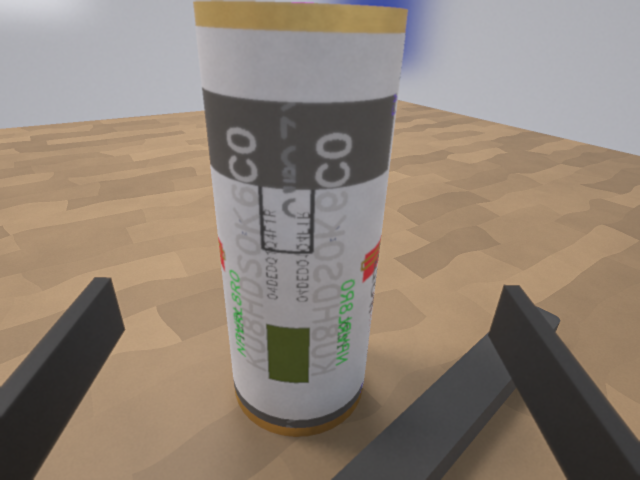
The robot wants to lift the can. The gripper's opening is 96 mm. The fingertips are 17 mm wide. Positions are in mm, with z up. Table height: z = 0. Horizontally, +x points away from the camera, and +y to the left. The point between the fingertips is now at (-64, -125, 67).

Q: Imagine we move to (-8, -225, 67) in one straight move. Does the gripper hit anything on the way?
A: Yes.
